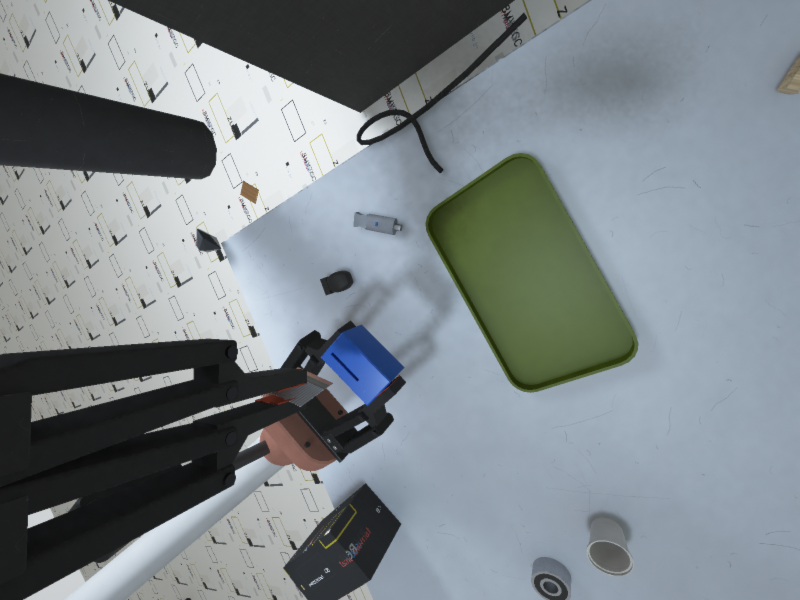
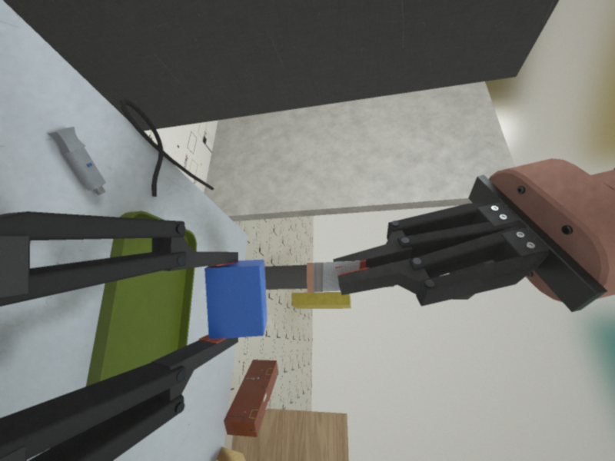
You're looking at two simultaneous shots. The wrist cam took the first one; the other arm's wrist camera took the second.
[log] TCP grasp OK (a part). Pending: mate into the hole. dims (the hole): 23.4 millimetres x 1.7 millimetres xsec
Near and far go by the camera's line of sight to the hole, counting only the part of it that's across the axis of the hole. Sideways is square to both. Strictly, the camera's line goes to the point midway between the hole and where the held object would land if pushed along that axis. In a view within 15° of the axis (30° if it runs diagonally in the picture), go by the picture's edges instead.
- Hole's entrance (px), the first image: (344, 366)
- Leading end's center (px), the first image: (315, 375)
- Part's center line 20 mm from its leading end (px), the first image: (294, 387)
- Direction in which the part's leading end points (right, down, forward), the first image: [0.27, -0.10, 0.96]
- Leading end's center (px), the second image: (306, 278)
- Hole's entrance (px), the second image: (263, 288)
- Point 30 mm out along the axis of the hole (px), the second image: (311, 285)
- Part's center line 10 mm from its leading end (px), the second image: (322, 277)
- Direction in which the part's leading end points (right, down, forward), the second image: [-1.00, 0.03, -0.05]
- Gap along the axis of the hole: 27 mm
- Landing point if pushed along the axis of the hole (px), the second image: (262, 280)
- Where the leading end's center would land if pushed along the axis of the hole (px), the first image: (336, 362)
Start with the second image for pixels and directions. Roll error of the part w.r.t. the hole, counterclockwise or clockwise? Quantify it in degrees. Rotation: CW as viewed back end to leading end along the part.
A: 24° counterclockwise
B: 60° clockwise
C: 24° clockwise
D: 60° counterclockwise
A
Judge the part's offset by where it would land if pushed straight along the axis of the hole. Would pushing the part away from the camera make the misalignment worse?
No
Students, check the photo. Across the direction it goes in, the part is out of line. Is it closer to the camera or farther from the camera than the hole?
Closer
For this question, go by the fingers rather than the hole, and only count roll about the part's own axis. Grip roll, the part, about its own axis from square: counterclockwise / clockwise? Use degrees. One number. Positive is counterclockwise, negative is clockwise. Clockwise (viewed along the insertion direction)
-20
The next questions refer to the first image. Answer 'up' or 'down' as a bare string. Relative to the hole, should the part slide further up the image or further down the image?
down
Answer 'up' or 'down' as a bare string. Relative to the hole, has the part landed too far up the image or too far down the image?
up
